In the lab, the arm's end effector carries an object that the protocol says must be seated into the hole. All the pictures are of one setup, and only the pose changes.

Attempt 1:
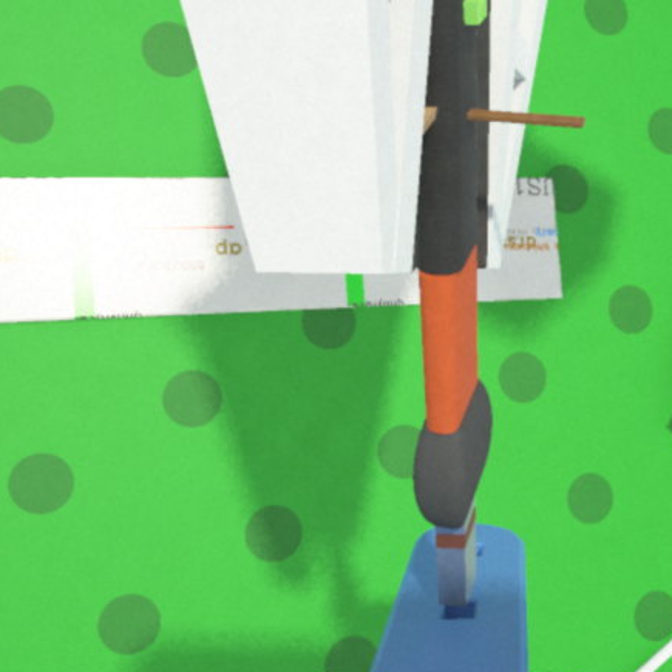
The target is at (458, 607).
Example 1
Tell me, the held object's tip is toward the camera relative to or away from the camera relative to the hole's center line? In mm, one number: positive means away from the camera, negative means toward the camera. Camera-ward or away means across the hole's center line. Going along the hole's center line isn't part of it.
0.0

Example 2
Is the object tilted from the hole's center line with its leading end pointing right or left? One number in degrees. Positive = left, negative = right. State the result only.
-1

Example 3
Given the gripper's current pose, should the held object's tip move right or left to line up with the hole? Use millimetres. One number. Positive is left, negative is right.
0.0
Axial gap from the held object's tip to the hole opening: 2.0 mm

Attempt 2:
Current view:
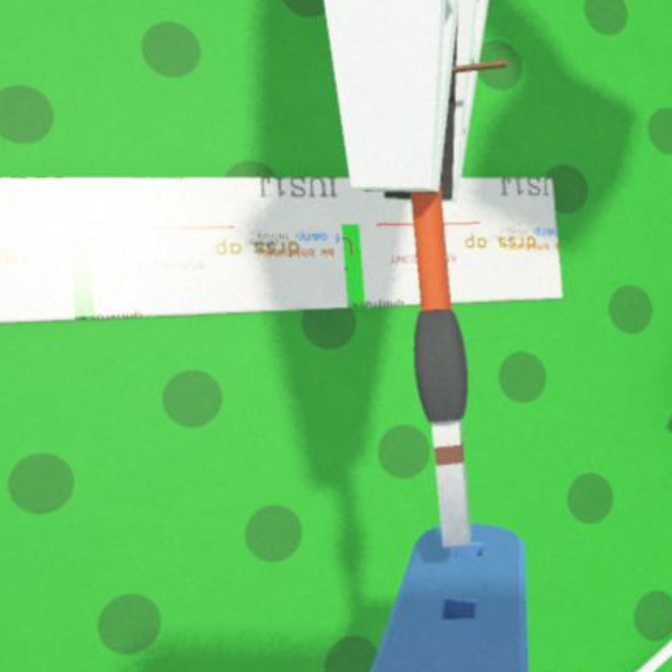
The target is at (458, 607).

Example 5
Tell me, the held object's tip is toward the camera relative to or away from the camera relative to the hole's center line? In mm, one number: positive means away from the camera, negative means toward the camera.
3.8

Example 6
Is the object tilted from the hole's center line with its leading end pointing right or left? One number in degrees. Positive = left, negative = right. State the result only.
-6

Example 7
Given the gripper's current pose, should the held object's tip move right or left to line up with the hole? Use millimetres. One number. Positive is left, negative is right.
-0.1
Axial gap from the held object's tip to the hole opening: 5.8 mm

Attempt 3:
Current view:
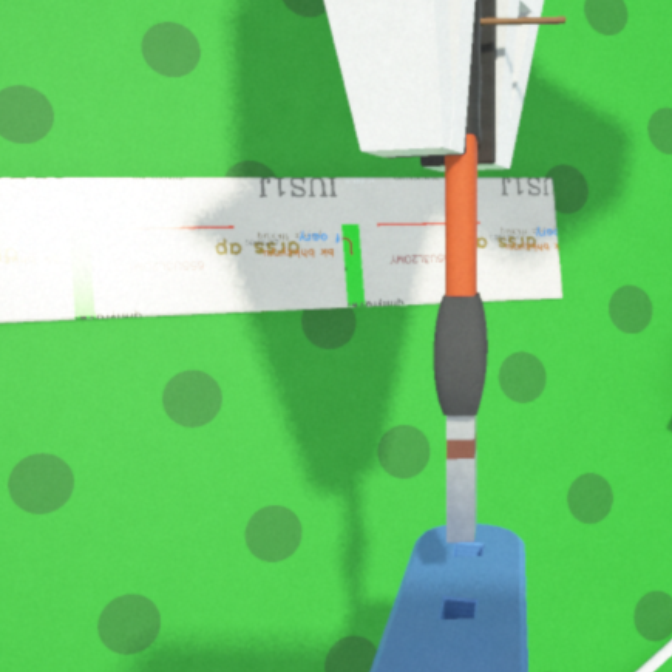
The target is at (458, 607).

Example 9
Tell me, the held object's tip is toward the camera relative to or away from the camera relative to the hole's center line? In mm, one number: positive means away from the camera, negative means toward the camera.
0.0

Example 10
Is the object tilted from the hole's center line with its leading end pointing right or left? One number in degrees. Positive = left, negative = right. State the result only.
-1

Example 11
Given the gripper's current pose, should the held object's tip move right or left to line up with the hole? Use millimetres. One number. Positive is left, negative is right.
0.3
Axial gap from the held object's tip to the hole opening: 7.8 mm

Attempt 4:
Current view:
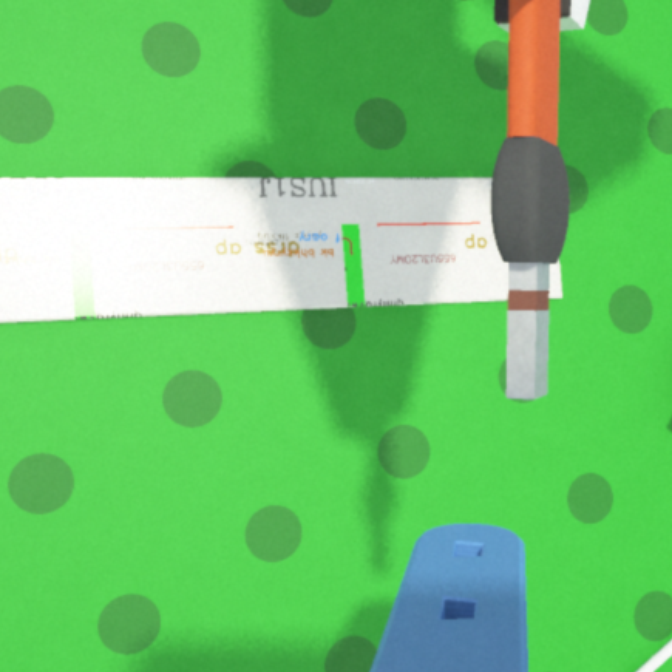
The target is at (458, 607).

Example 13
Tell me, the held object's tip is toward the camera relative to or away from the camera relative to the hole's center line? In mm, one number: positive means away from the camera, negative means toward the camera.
-0.5

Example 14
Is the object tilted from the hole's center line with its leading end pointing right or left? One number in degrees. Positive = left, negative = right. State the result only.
0

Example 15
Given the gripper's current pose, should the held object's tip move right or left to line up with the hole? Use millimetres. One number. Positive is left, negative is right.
6.8
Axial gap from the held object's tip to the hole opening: 22.5 mm

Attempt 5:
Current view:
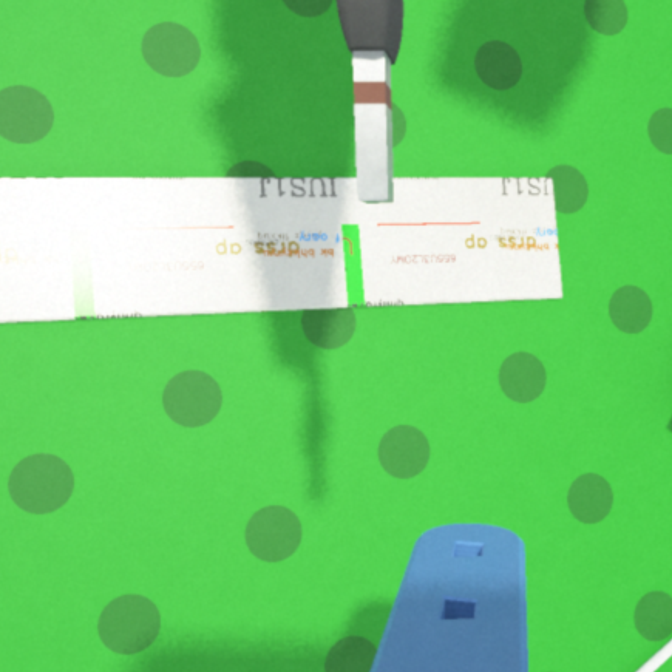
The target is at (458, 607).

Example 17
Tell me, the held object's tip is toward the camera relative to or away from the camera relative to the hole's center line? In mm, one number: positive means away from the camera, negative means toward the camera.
-3.4

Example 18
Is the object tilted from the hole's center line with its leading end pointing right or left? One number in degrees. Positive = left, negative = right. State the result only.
-1

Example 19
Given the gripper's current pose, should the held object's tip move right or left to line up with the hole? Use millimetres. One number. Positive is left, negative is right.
-8.3
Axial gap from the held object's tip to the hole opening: 41.4 mm

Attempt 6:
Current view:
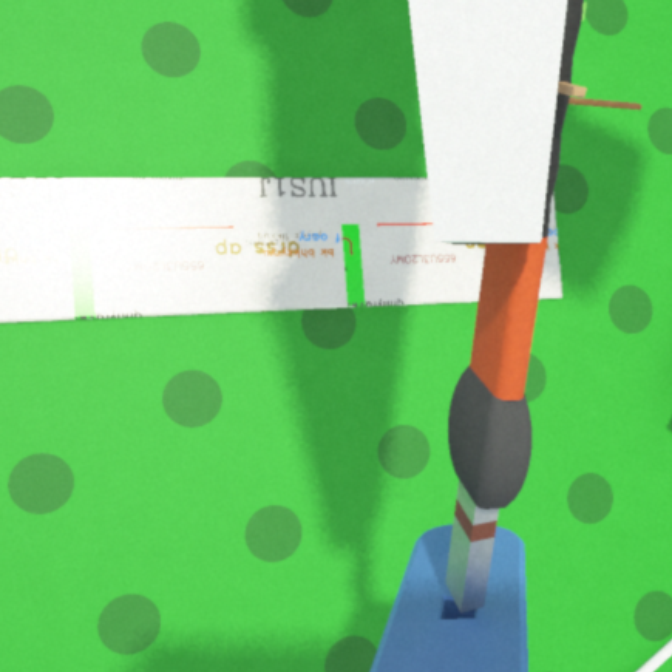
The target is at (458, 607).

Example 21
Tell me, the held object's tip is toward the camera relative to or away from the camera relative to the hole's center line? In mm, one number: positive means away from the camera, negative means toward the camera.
1.0

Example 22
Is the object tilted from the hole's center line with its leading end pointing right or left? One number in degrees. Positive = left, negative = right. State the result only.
6

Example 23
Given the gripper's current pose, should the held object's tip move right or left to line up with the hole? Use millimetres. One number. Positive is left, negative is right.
0.7
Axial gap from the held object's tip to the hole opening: 0.8 mm

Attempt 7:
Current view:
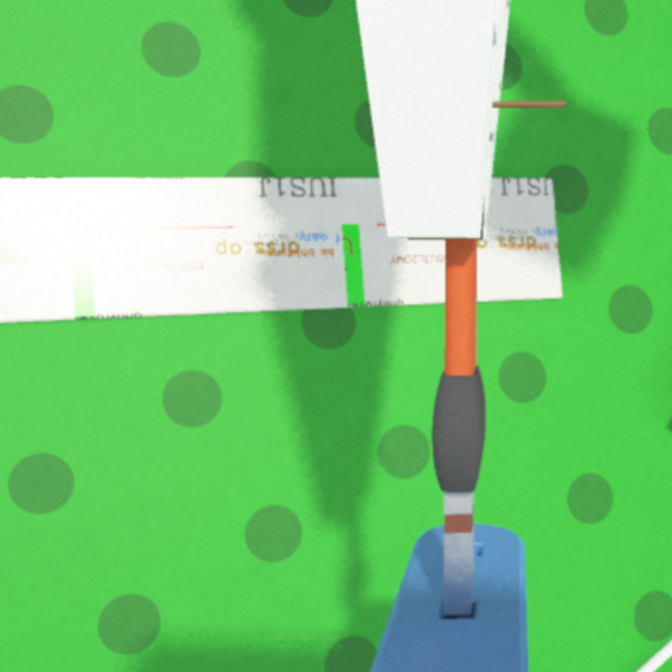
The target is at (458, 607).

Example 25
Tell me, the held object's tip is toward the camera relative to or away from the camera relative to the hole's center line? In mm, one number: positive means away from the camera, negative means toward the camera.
0.0

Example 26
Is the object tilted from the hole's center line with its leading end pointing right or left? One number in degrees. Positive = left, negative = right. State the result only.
0

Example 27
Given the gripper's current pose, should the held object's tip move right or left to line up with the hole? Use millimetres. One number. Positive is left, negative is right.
0.0
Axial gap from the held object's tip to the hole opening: 0.2 mm

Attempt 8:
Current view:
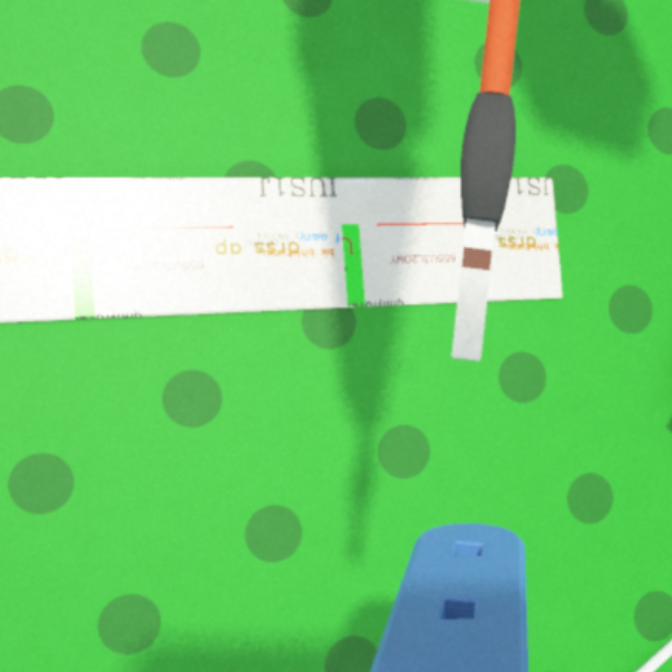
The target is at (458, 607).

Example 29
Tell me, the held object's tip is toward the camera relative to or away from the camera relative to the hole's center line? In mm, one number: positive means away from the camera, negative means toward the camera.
-2.7

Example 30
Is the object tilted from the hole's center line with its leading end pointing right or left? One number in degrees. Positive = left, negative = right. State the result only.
6

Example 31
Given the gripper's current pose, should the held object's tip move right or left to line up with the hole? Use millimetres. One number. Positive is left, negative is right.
0.5
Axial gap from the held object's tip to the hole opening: 26.4 mm
